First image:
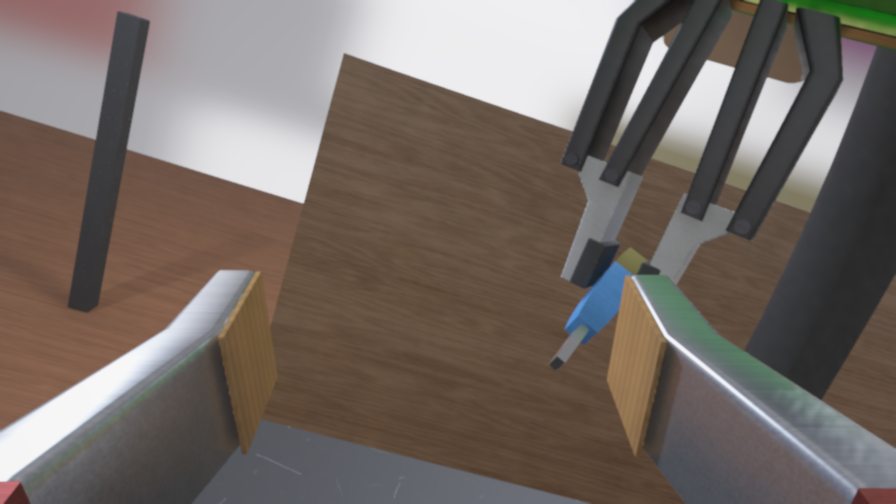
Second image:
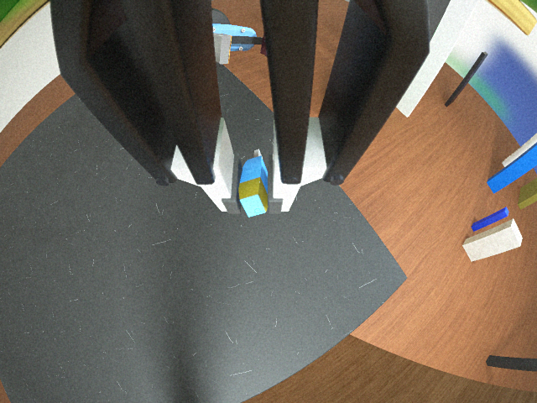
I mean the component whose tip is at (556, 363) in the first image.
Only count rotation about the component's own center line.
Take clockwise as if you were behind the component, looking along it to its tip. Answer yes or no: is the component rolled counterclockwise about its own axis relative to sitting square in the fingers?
yes
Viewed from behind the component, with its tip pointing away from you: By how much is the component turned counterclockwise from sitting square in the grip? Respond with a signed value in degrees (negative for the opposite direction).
19.0
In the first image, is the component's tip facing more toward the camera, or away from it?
toward
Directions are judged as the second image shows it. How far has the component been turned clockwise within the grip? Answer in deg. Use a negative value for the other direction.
-19.0
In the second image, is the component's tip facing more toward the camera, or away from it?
away
